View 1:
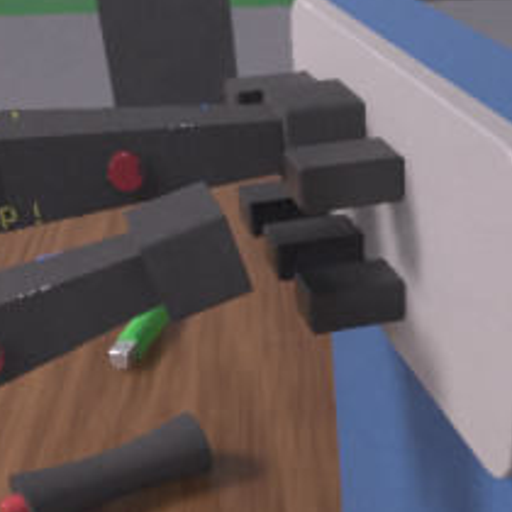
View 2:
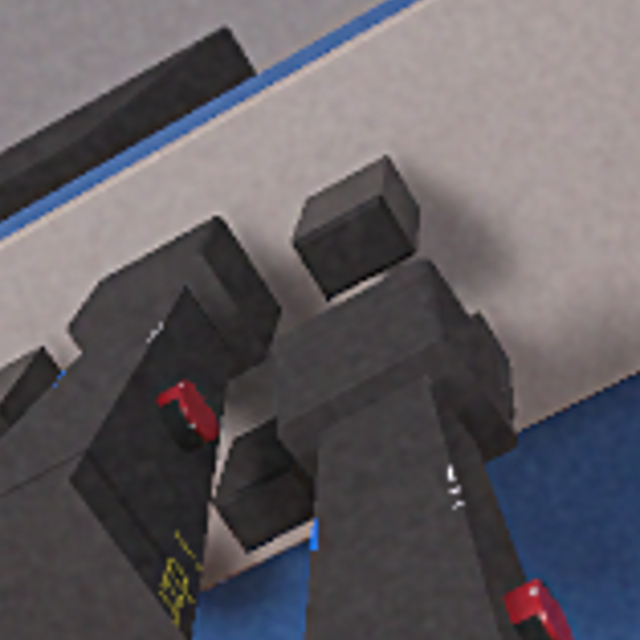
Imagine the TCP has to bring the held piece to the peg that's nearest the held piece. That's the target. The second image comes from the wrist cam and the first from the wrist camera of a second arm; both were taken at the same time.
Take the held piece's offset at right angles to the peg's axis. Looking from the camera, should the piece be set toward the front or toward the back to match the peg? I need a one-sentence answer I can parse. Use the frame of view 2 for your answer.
It should be set toward the front.

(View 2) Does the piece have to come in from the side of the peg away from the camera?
Yes

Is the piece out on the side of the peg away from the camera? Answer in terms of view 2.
Yes

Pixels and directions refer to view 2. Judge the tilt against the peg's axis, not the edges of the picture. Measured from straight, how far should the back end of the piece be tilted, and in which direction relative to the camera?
10.5°, toward the camera

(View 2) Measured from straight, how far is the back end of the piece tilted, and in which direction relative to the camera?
10.5°, away from the camera

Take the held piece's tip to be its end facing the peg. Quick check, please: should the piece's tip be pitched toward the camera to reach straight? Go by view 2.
No

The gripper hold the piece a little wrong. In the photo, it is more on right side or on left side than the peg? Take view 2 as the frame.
Right side

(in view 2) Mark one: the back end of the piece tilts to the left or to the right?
right

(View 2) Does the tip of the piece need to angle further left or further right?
Further right

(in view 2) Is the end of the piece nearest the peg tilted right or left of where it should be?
left
